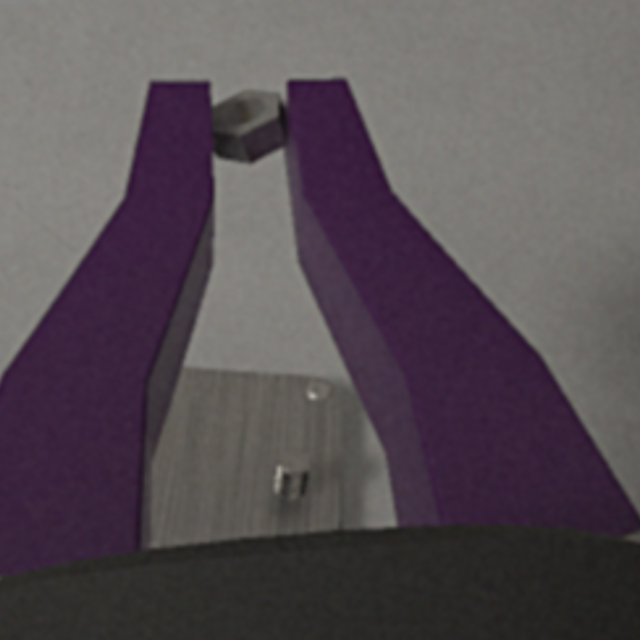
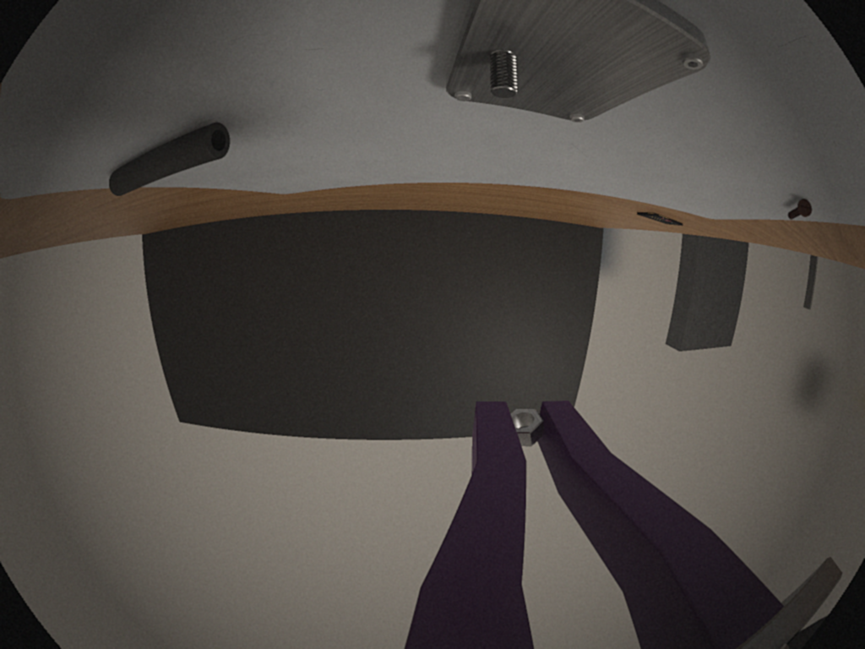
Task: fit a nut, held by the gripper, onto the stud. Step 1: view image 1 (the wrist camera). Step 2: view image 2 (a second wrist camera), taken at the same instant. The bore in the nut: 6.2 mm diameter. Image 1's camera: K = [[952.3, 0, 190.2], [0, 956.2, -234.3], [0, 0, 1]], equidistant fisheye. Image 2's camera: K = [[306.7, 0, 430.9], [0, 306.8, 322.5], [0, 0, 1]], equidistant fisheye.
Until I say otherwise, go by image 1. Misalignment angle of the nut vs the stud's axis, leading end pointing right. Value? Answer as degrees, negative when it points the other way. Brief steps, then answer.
Leading end at (254, 141)
10 mm back along its center line: (232, 81)
If it were straight, that would be at (256, 81)
The difference has a component of 24.0 px left
At about 7.75 px/mm, that's 24.0 / 7.75 = 3.1 mm
Its rear end leans asin(3.1 / 10) = 18° that way, so its leading end points right
Answer: 18
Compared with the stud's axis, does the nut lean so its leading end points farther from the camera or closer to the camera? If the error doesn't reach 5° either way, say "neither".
neither
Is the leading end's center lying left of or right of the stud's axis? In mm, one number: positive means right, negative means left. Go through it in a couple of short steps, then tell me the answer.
Leading end at (254, 141), stud at (294, 461)
Gap along the axis ≈ 78.4 mm
Pushed straight on, it lands at (237, 459)
Its miss has a component of 57.6 px left
Scale that way ≈ 5.49 px/mm
Offset = 57.6 / 5.49 = 10.5 mm
Answer: -10.5
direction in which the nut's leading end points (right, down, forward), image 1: [0.30, 0.94, 0.18]
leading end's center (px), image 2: (522, 420)
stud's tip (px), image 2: (503, 93)
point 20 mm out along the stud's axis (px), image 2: (503, 176)
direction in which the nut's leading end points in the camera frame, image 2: [-0.28, -0.90, -0.34]
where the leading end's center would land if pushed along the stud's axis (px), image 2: (548, 101)
